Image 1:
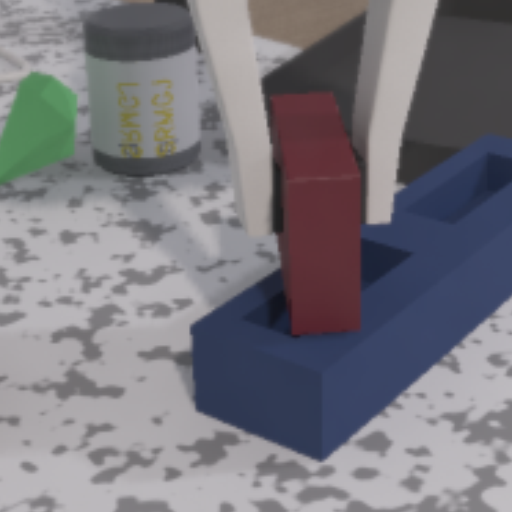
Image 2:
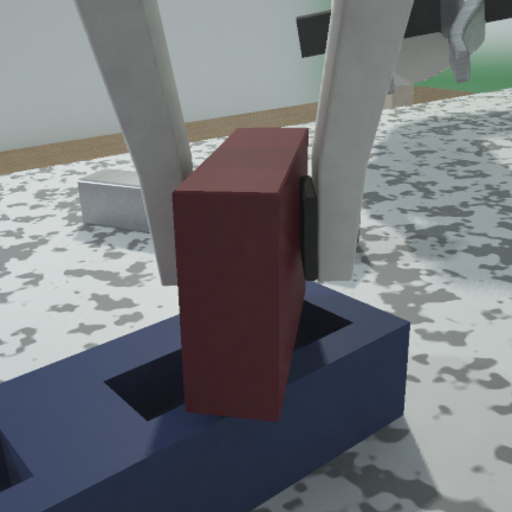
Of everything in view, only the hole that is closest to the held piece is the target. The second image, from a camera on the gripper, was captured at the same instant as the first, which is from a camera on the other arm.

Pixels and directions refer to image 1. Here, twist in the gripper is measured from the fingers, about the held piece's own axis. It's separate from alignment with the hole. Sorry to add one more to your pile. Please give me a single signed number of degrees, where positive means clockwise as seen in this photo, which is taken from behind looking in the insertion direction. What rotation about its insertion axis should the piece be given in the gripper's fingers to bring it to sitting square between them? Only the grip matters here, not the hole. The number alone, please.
-8.5
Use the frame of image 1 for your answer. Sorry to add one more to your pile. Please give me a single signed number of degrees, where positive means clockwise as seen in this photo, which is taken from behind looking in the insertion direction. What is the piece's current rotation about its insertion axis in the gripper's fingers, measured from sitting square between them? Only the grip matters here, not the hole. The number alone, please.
8.5
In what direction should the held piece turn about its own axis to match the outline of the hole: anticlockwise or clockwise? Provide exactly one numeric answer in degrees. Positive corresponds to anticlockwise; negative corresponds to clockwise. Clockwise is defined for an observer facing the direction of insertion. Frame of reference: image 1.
-40.5
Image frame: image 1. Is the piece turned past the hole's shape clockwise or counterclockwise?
counterclockwise
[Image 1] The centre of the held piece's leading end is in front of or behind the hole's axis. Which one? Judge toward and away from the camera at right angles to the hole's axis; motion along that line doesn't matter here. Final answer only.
in front
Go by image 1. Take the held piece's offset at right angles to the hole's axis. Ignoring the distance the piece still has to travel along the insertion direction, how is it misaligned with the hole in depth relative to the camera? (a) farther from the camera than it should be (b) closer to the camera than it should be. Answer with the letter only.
b
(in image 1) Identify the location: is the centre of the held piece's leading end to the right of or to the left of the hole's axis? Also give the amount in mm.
3.9 mm left
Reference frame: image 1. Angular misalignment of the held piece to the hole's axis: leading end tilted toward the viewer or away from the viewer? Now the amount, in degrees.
1.4 degrees away
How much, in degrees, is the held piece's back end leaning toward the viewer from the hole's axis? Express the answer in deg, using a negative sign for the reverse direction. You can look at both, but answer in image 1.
1.4
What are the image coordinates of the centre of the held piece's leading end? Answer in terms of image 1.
(315, 278)
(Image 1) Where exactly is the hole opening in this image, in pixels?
(331, 284)
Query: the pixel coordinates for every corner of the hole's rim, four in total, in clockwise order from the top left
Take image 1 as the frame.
(239, 318), (361, 237), (414, 253), (296, 338)
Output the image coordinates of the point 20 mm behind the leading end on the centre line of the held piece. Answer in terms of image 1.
(313, 201)
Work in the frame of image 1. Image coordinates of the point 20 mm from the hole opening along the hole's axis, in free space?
(331, 207)
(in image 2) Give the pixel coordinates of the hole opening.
(235, 350)
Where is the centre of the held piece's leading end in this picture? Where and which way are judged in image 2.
(255, 342)
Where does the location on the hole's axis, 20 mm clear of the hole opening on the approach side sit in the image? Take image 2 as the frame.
(231, 256)
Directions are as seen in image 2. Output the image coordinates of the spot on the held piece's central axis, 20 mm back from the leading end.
(254, 246)
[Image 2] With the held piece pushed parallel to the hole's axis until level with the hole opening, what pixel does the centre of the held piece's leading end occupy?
(255, 351)
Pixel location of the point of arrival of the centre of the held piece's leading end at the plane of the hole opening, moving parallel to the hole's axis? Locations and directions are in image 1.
(315, 285)
